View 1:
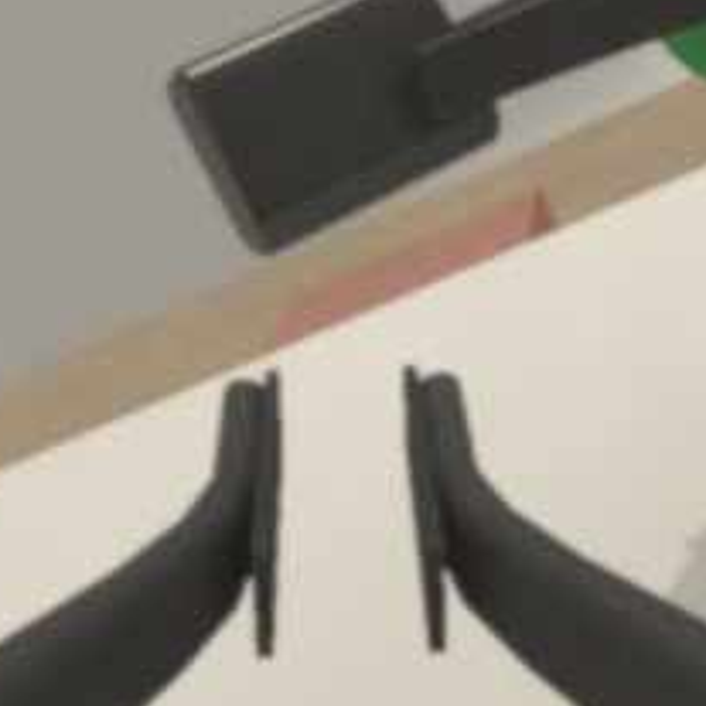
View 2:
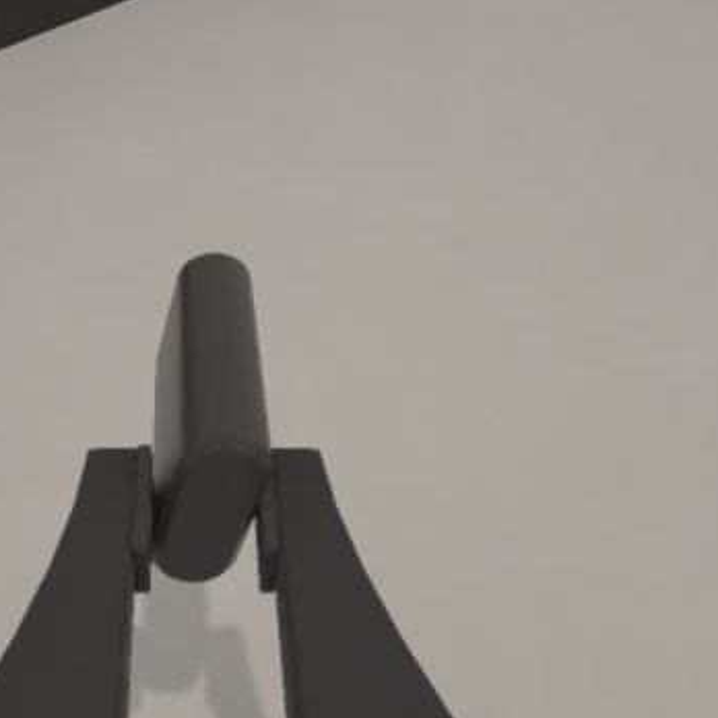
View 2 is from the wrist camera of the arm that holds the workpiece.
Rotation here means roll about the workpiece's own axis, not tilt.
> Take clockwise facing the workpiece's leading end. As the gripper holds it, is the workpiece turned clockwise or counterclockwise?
counterclockwise
